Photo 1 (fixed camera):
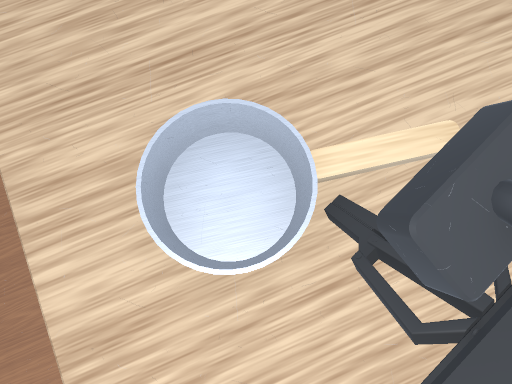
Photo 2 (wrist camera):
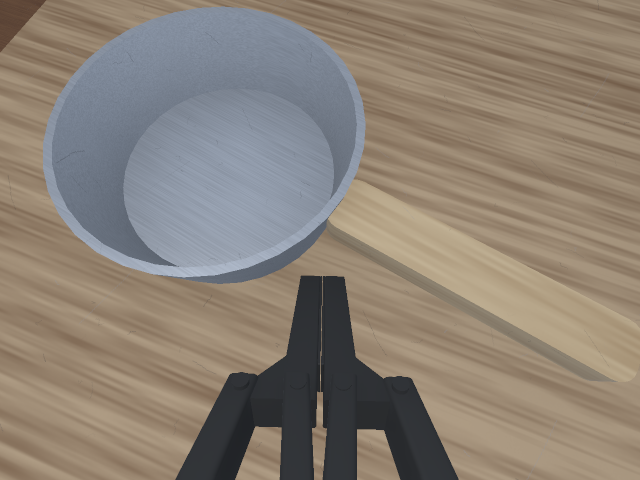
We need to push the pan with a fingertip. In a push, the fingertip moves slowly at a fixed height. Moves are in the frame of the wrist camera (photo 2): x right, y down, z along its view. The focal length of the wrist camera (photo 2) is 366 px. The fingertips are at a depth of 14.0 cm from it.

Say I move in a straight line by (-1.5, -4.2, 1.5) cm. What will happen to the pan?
It slides, and turns counterclockwise by about 10° (seen from above).
